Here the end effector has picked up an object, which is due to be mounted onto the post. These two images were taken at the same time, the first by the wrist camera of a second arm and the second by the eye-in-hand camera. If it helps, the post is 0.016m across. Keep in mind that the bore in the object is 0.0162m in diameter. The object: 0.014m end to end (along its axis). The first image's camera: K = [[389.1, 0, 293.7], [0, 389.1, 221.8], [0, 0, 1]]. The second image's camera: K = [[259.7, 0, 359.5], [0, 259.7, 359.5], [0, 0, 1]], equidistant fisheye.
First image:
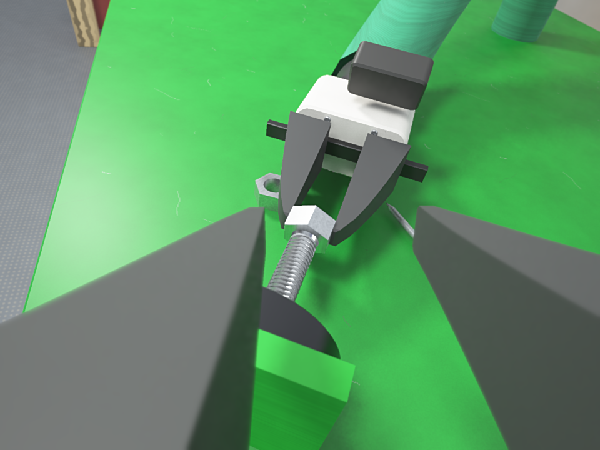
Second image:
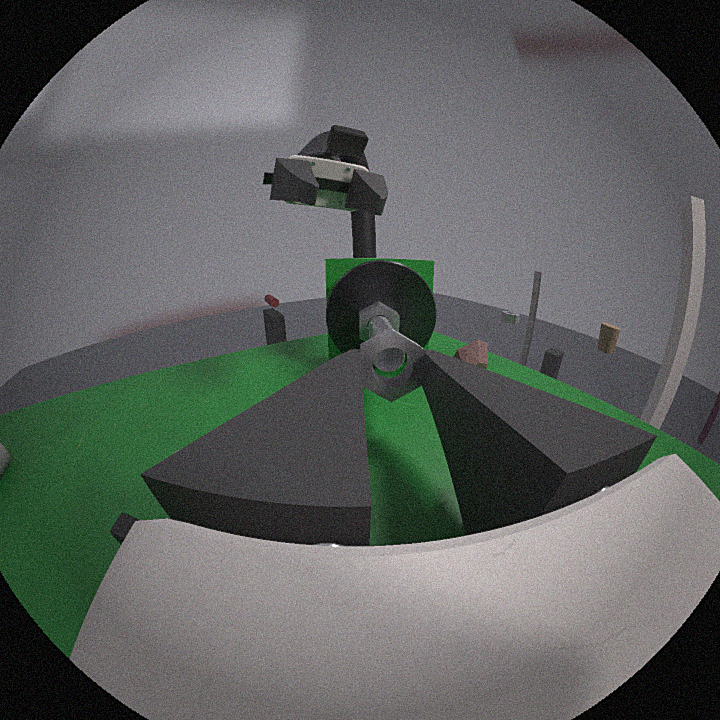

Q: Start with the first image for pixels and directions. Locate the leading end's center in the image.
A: [305, 239]

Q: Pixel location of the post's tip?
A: [303, 243]

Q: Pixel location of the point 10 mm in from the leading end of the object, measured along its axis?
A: [311, 225]

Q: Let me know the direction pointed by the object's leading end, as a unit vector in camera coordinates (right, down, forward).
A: [-0.36, 0.75, -0.55]

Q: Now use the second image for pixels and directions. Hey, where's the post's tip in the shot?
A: [388, 357]

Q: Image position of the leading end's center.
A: [389, 360]

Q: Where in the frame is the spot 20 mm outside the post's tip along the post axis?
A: [394, 377]

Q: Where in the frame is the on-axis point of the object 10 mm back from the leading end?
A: [391, 365]

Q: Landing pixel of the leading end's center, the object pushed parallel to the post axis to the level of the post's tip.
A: [388, 357]

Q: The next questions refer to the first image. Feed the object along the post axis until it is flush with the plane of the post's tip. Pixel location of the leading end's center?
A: [303, 243]

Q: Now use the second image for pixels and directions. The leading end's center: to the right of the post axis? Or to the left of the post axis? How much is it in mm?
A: left, 0.1 mm

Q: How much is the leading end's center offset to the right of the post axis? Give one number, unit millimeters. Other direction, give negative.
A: -0.1

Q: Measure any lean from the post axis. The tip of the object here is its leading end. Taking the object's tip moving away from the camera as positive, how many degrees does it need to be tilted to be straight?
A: -11°

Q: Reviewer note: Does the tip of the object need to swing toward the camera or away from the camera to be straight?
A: The tip needs to swing 11° toward the camera.

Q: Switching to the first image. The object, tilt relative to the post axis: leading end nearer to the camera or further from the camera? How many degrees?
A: further, 11 degrees

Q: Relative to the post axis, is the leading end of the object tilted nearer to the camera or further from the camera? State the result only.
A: further
